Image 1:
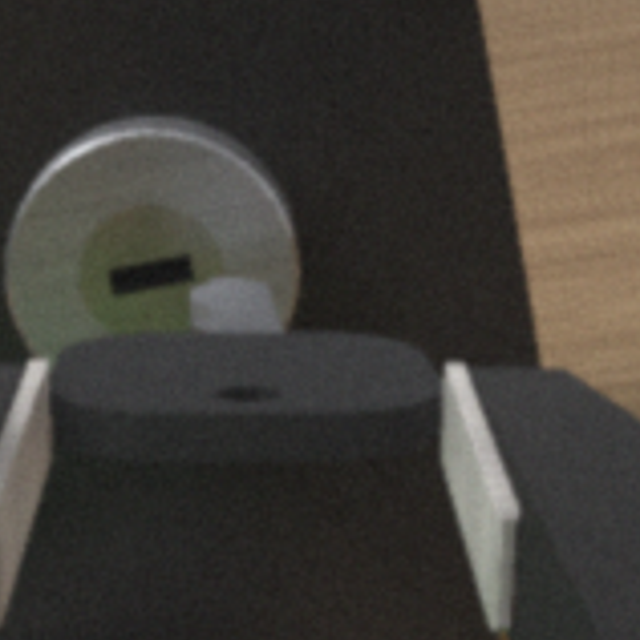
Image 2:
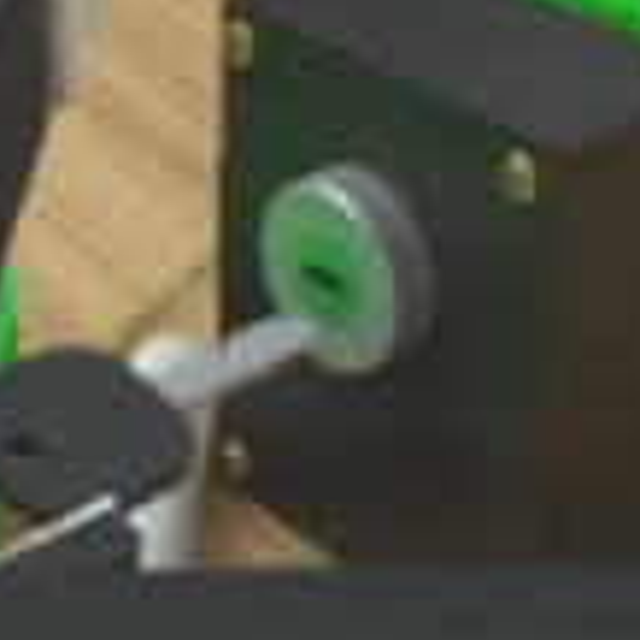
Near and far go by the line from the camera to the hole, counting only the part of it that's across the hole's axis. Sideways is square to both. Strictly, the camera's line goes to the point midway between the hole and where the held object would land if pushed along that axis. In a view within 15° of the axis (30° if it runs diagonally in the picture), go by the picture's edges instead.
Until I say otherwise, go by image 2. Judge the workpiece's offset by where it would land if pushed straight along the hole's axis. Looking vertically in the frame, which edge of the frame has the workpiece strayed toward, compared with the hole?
The bottom edge
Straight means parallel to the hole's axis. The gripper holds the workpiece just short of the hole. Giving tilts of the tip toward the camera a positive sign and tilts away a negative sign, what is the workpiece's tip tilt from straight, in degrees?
-5°
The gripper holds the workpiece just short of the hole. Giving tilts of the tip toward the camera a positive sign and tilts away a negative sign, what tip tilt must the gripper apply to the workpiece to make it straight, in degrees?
+5°
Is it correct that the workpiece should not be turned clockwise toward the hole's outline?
Yes
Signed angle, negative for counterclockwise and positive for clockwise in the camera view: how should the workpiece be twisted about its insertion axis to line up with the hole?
-12°
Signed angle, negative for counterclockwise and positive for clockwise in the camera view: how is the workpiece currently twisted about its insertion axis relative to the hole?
12°
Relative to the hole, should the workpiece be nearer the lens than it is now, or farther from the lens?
Farther
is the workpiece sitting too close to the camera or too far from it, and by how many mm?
too close to the camera, 4.9 mm
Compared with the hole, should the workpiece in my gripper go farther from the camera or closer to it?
It should go farther from the camera.
